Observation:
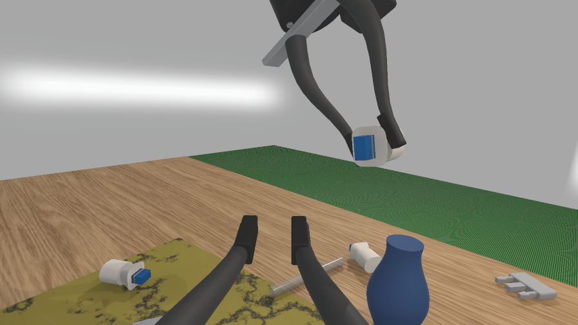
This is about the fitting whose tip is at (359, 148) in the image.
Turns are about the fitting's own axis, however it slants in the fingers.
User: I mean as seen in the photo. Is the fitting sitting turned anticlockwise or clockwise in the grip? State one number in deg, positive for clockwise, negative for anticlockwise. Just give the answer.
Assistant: 23
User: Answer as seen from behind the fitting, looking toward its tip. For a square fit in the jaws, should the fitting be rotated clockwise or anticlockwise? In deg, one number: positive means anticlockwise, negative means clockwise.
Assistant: -23
